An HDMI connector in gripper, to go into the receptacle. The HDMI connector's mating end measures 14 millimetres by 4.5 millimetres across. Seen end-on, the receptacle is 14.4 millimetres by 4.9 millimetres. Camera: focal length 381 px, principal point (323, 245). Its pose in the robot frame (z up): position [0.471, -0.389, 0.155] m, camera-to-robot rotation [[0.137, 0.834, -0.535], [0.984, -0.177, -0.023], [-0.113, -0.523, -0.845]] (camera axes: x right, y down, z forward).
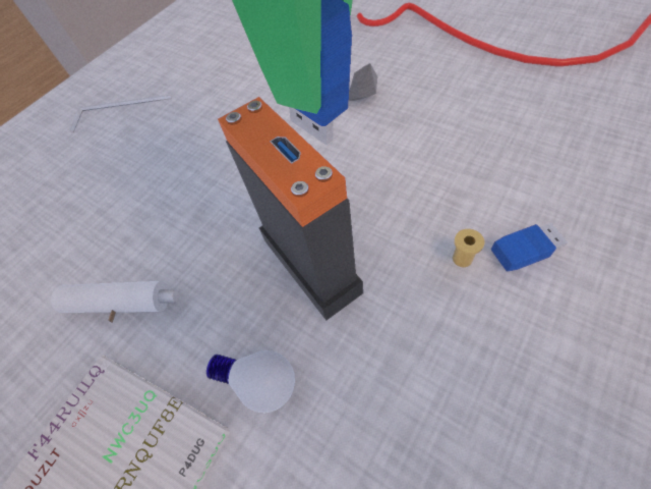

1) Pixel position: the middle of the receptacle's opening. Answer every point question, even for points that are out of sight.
(286, 148)

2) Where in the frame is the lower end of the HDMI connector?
(313, 129)

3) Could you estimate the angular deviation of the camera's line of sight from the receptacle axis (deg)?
47.4°

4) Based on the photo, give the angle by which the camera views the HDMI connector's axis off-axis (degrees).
46.1°

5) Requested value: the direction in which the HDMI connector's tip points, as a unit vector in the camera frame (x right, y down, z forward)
[0.01, 0.49, 0.87]

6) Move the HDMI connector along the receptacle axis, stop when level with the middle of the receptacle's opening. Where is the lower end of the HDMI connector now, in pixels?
(323, 185)

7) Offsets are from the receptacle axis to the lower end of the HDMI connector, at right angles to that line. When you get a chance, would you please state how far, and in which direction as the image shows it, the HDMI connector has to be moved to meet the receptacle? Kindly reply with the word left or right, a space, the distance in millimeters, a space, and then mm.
left 9.8 mm

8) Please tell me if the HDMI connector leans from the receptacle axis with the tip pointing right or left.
left

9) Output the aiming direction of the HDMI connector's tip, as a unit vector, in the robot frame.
[-0.06, -0.10, -0.99]

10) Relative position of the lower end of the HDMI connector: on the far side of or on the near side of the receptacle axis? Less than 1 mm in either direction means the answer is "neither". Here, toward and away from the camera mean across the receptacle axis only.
near side

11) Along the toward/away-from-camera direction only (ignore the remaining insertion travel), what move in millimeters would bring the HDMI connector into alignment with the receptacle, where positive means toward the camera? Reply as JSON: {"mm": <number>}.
{"mm": -21.2}

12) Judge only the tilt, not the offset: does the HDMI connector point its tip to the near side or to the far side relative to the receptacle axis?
far side

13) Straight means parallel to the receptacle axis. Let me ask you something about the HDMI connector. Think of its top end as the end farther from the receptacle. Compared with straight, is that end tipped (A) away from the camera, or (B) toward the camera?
B

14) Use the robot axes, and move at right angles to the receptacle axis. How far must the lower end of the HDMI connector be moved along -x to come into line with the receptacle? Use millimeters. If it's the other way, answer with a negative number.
20.6

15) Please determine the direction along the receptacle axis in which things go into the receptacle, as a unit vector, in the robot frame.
[0.00, 0.00, -1.00]

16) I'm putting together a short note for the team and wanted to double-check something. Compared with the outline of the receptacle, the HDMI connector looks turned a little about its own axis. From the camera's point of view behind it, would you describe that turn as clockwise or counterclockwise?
Counterclockwise

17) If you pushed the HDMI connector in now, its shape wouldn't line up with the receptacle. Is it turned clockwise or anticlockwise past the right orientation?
It's turned anticlockwise past it.
